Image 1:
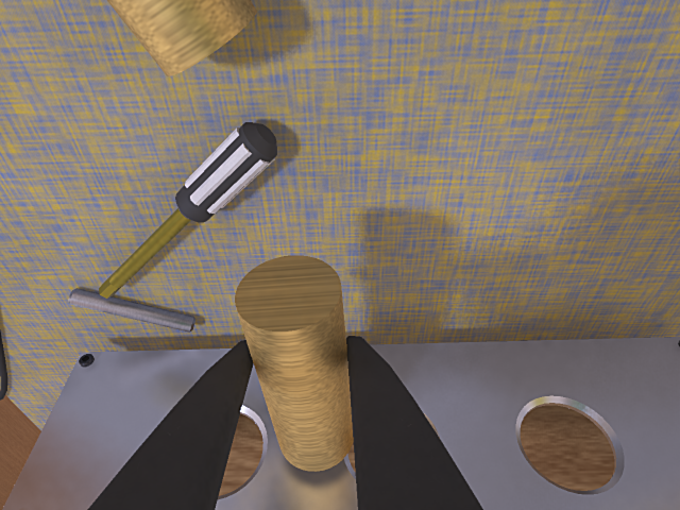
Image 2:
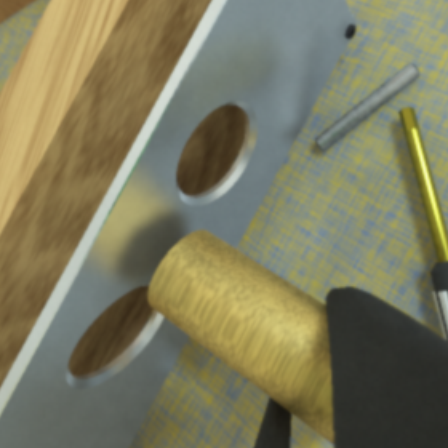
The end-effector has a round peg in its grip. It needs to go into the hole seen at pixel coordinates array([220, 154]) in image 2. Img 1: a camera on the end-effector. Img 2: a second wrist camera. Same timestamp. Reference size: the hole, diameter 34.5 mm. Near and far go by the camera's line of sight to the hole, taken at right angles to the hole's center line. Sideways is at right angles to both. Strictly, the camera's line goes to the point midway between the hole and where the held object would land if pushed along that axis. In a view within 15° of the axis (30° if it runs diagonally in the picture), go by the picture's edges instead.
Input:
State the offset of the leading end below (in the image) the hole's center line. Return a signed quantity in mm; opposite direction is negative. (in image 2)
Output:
37.3
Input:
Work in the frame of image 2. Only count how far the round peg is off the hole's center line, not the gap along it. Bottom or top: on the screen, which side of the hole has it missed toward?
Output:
bottom
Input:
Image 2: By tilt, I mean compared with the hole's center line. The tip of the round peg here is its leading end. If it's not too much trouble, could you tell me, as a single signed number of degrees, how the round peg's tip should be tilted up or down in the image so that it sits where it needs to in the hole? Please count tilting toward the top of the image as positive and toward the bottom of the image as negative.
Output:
+2°
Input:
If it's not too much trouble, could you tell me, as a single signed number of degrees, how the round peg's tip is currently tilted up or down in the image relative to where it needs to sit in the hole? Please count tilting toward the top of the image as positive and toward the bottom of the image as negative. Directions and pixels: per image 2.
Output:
-2°
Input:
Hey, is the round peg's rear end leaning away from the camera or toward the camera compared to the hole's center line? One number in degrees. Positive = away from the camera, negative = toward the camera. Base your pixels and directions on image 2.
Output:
1
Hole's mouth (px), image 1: [218, 448]
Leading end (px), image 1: [316, 433]
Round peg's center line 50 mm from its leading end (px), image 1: [300, 352]
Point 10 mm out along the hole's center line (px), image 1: [212, 436]
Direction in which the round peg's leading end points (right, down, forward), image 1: [0.07, 0.76, 0.65]
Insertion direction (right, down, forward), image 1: [0.04, 0.74, 0.67]
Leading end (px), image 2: [182, 268]
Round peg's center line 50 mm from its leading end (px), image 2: [310, 357]
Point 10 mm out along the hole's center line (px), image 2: [243, 168]
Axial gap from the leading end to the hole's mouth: 6.9 mm
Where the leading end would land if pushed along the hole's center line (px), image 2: [168, 257]
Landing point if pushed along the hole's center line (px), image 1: [317, 441]
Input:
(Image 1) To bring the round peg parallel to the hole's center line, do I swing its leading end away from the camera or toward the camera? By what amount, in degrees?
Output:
Away, 2°
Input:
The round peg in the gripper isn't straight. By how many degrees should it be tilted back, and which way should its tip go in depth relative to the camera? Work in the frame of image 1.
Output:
2°, tip away from the camera
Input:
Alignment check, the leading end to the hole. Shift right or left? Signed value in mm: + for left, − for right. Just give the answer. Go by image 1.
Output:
36.6
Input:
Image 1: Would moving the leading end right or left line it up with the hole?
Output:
Left
